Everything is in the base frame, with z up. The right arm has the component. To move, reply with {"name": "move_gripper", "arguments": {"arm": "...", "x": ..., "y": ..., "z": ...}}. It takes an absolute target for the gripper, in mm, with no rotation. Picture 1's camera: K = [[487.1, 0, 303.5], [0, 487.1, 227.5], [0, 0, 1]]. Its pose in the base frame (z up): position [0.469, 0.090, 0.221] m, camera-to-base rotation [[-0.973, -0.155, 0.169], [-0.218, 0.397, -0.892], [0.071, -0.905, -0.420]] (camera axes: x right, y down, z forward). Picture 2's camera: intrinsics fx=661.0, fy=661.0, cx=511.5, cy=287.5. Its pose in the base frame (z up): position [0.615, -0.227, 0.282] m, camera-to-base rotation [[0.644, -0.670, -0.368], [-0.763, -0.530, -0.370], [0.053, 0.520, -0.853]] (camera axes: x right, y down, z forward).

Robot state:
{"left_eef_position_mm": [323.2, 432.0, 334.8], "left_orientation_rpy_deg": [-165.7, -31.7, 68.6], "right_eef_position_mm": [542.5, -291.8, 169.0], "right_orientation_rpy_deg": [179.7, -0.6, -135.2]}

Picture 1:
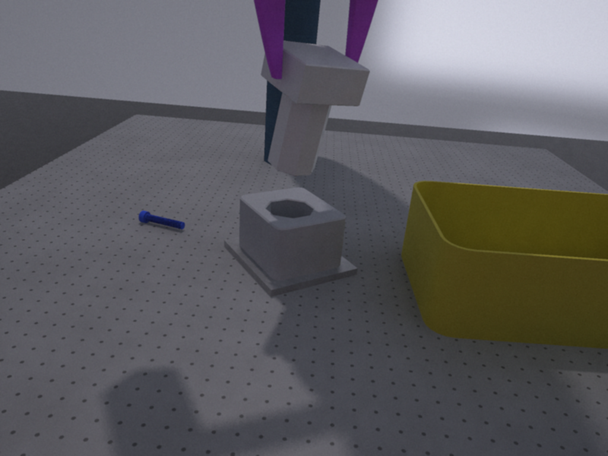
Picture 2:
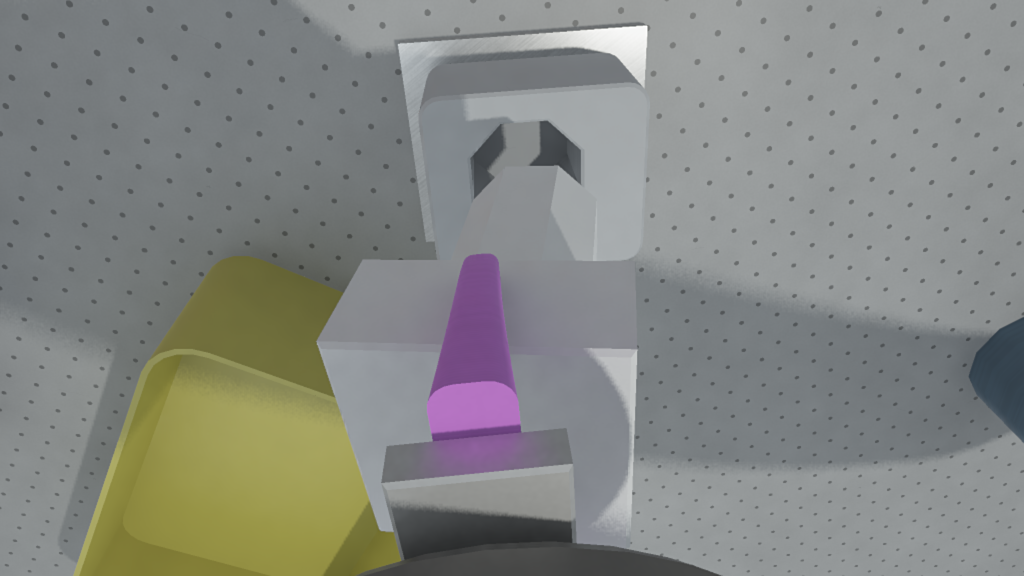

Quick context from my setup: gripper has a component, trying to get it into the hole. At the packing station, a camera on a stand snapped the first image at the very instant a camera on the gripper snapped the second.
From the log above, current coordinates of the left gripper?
[323.2, 432.0, 334.8]
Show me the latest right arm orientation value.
[179.7, -0.6, -135.2]
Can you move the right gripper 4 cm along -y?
{"name": "move_gripper", "arguments": {"arm": "right", "x": 542.5, "y": -331.8, "z": 169.0}}
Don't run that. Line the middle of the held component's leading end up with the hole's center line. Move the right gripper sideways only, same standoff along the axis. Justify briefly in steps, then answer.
Now at [542.5, -291.8, 169.0]
Move by [-1.0, -0.9, 0.0]
x: 542.5 - 1.0 = 541.5
y: -291.8 - 0.9 = -292.7
z: 169.0 + 0.0 = 169.0
=> {"name": "move_gripper", "arguments": {"arm": "right", "x": 541.5, "y": -292.7, "z": 169.0}}
